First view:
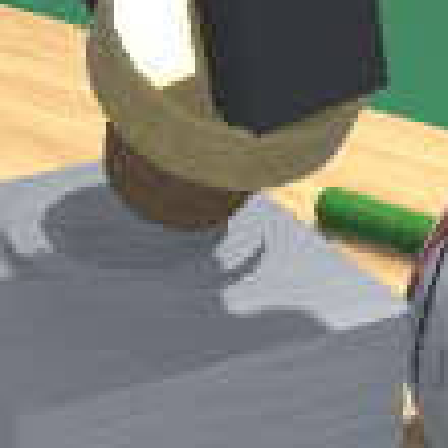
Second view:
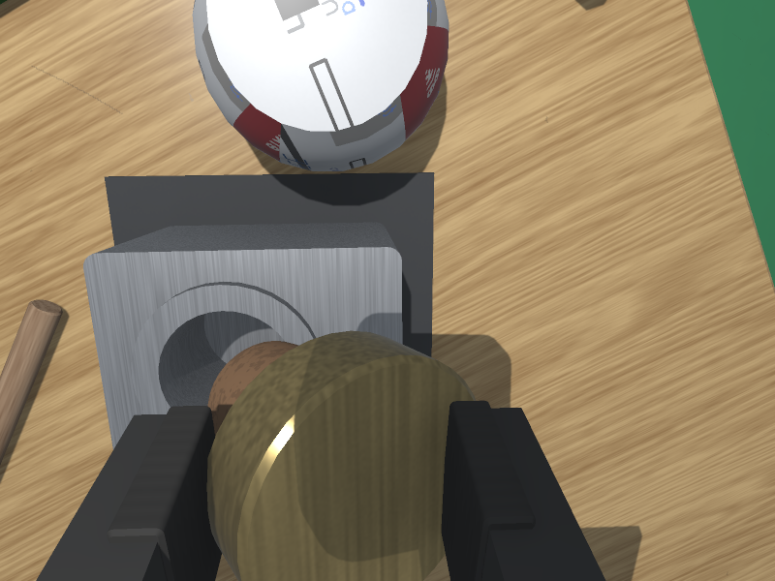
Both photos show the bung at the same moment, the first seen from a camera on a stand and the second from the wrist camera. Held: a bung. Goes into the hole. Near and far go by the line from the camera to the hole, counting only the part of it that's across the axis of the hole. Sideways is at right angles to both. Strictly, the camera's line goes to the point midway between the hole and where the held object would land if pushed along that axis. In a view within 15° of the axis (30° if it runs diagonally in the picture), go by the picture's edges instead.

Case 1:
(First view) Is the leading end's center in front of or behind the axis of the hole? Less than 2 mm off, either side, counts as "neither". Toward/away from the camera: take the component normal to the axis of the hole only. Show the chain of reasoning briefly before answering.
The first view: leading end at (175, 167), hole at (134, 224)
The second view: leading end at (267, 398), hole at (228, 376)
Let g be the gap along the axis, d the offset away from the first view's camera, and s the offset to the right in the first view
s ≈ 6.8 mm
In the first view it looks 9.4 mm out along the axis: 0.89 g + 0.46 d = 9.4
In the second view it looks 9.1 mm across the axis (right is positive): -1.0 d - 0.04 s = 9.1
Solving: g = 15.4 mm, d = -9.4 mm
Final answer: in front

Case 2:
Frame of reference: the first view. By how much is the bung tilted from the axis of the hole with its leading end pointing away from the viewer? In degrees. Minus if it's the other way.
29

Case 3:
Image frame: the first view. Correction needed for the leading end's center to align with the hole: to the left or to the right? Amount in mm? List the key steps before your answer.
Leading end at (175, 167), hole at (134, 224)
Gap along the axis ≈ 15.6 mm
Pushed straight in, it lands at (174, 251)
Its miss has a component of 40.4 px to the right
Scale that way ≈ 5.96 px/mm
Offset = 40.4 / 5.96 = 6.8 mm
Final answer: 6.8 mm left
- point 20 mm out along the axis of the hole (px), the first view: (135, 117)
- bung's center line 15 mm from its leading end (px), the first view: (200, 115)
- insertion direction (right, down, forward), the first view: [0.02, 0.93, 0.37]
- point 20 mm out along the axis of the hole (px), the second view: (206, 415)
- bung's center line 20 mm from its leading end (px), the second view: (314, 439)
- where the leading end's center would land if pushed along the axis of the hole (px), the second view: (277, 369)
